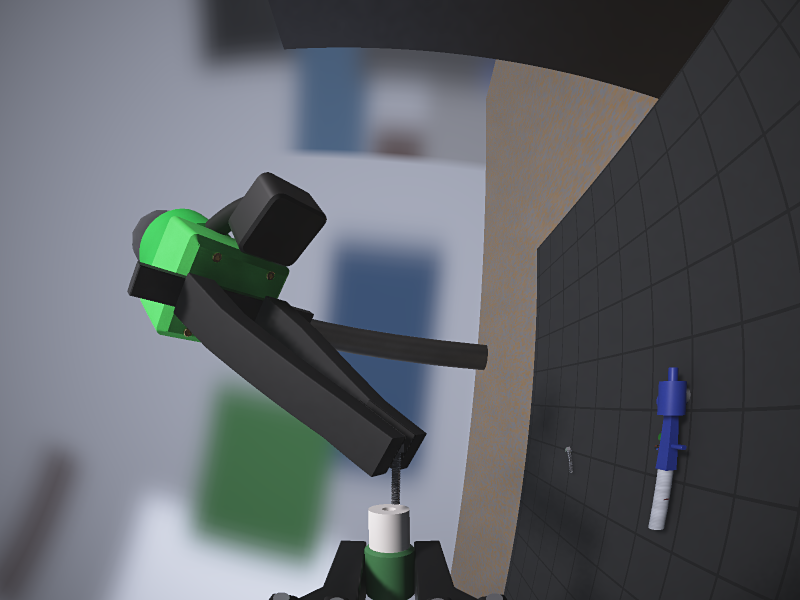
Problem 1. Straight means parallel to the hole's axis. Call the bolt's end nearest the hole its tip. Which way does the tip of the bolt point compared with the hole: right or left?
Left
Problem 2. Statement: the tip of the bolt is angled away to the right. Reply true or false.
false
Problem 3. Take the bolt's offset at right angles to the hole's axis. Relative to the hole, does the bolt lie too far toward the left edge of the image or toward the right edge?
It lies too far toward the right edge.
